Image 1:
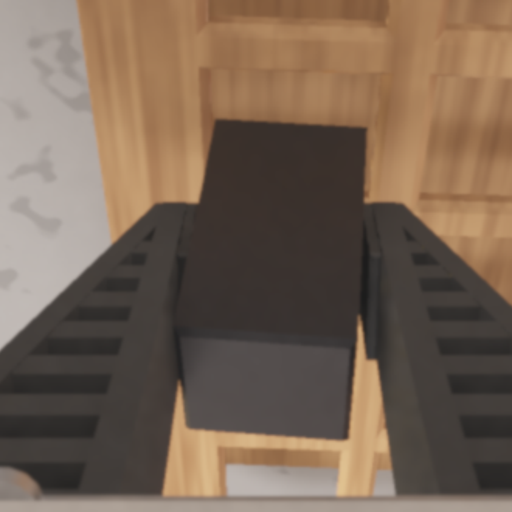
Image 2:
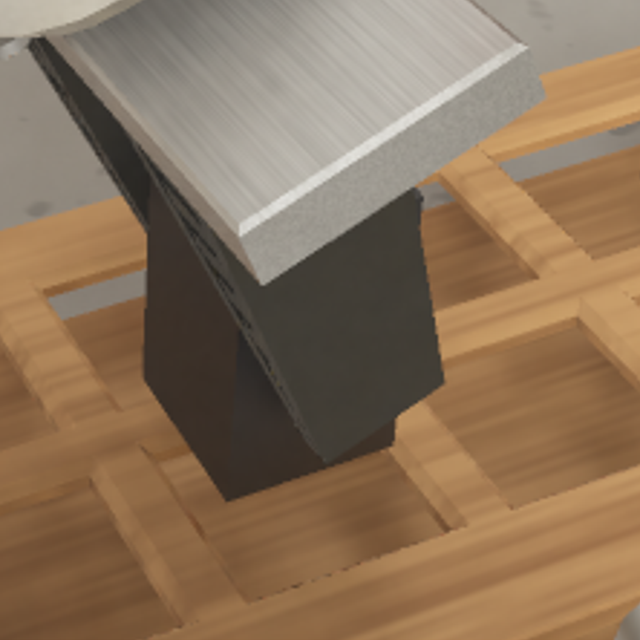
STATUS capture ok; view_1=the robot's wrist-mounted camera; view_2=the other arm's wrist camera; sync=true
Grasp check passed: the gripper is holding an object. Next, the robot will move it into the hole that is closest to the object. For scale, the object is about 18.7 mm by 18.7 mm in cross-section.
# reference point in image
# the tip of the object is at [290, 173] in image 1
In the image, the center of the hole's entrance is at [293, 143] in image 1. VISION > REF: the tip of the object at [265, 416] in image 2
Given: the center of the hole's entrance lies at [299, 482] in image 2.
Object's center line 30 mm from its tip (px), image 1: [268, 363]
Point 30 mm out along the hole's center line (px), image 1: [287, 309]
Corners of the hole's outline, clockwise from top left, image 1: [208, 74], [382, 80], [369, 204], [213, 199]
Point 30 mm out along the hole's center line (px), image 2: [306, 254]
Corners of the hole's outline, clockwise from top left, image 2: [152, 445], [342, 383], [452, 520], [251, 591]
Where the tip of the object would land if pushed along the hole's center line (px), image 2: [263, 495]
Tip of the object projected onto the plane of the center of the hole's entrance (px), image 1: [292, 119]
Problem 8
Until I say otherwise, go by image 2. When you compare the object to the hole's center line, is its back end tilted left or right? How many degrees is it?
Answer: Right, 2°
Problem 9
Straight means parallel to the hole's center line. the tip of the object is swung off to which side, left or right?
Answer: left
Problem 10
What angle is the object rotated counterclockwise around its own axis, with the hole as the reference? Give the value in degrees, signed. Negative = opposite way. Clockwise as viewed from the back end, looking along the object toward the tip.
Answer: +1
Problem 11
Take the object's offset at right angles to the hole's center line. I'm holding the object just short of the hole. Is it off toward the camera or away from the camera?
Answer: It's off toward the camera.
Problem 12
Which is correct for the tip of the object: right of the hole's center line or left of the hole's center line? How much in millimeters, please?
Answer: Left, 3.6 mm
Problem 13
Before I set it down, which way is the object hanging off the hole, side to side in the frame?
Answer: Left
